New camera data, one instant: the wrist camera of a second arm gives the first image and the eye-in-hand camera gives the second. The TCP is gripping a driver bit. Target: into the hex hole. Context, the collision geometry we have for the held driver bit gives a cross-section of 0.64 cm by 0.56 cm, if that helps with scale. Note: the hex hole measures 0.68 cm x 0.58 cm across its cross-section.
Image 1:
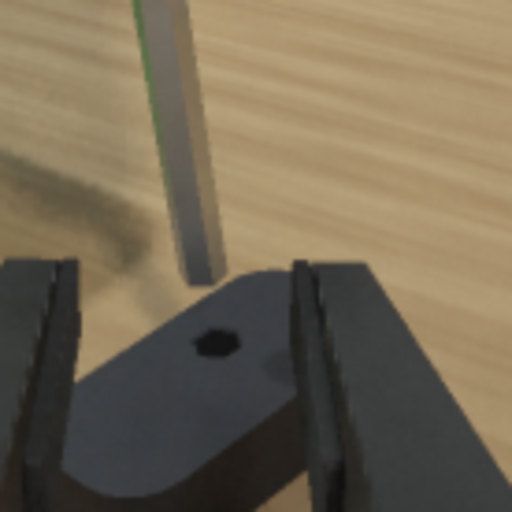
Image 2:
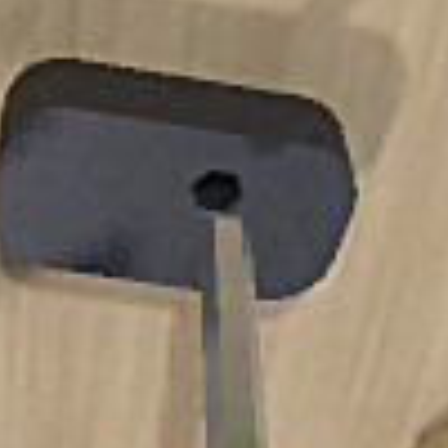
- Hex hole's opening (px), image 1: (217, 342)
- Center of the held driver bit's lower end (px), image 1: (204, 276)
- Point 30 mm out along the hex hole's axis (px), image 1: (191, 148)
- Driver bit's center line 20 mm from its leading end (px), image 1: (183, 146)
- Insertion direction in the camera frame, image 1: [0.11, 0.82, 0.56]
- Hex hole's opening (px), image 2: (217, 193)
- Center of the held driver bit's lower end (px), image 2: (224, 233)
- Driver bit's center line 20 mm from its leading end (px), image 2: (230, 334)
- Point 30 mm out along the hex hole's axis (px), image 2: (235, 337)
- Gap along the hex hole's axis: 10.4 mm
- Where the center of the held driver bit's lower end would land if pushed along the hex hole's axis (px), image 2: (218, 188)
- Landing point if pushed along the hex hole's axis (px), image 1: (212, 339)
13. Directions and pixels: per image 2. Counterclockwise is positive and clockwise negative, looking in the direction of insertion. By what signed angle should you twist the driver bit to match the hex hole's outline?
-9°
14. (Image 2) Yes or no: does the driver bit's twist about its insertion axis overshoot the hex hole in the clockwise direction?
No
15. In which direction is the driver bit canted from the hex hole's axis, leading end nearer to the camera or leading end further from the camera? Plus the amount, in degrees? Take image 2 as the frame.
0°
